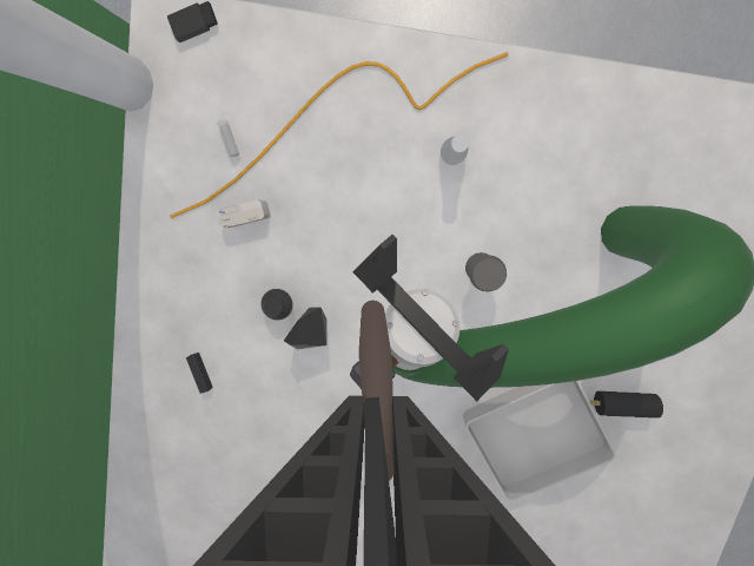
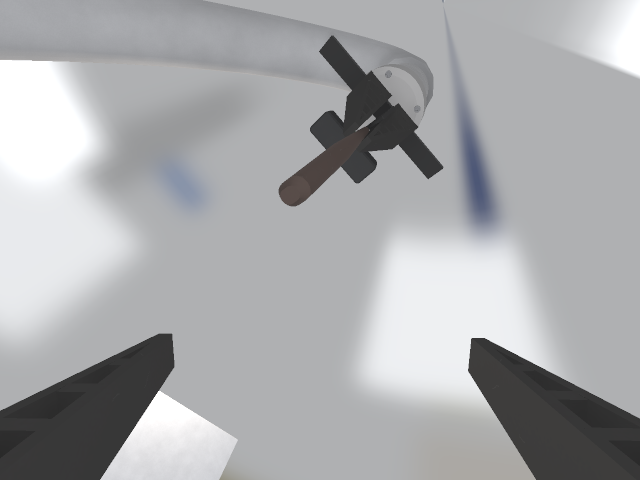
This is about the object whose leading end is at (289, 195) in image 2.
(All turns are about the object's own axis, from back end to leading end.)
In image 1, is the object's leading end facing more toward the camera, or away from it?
Away
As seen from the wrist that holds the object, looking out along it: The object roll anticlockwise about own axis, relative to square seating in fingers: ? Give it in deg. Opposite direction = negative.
7
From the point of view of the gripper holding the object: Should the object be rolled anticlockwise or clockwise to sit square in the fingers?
Clockwise
